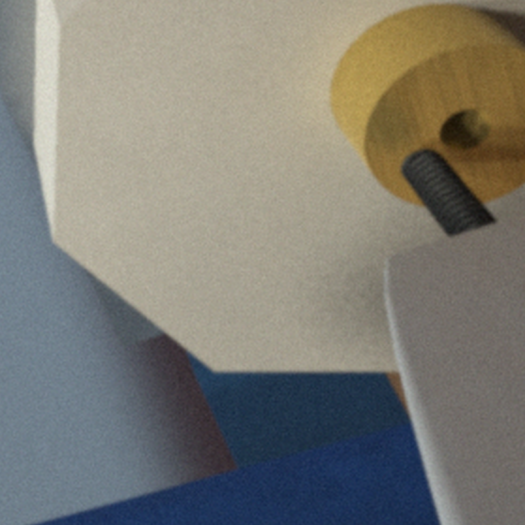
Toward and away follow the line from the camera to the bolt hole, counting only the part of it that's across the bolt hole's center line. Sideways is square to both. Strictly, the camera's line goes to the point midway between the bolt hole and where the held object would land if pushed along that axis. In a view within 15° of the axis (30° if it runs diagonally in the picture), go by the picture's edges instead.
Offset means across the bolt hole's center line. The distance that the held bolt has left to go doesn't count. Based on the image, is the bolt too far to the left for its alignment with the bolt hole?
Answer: Yes
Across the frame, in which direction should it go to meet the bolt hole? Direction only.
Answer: right
